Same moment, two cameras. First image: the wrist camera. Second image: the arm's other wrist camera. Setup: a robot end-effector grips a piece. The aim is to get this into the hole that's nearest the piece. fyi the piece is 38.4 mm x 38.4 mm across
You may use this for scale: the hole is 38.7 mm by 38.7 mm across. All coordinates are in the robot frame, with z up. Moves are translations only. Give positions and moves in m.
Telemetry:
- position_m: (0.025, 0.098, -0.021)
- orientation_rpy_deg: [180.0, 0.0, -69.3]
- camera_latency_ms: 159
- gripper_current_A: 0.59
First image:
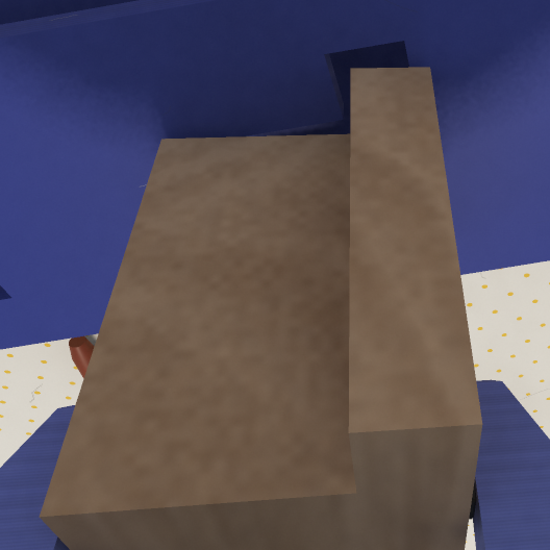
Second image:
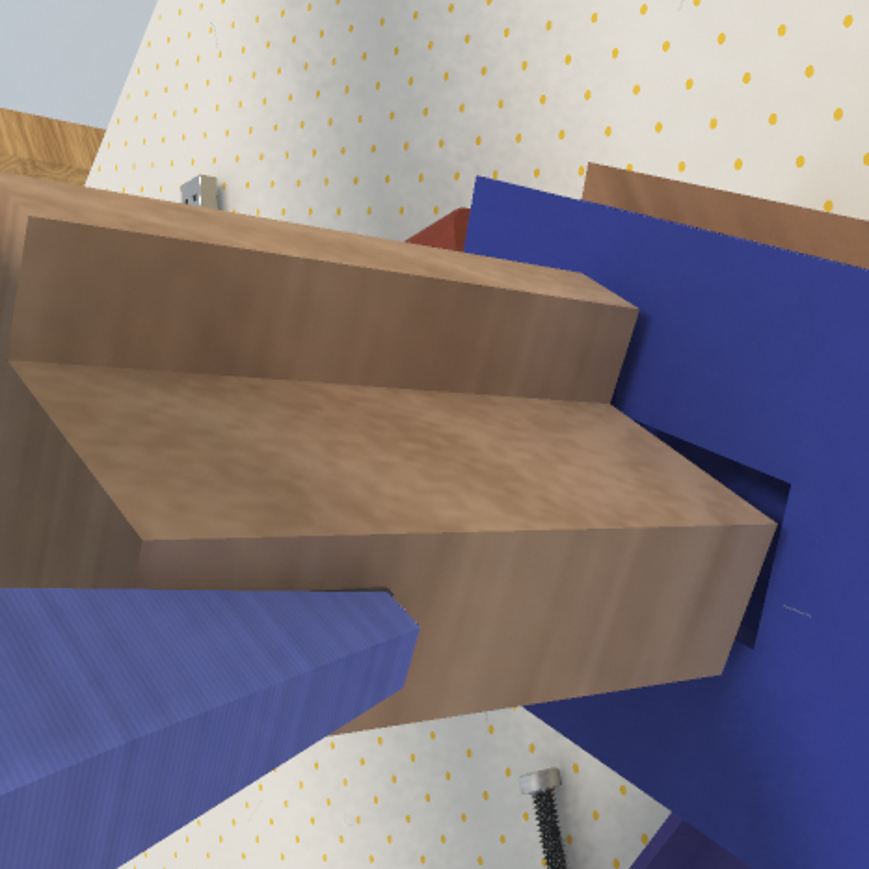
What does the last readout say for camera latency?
159 ms

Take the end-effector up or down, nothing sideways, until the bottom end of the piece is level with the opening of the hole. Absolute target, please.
(0.025, 0.098, -0.023)
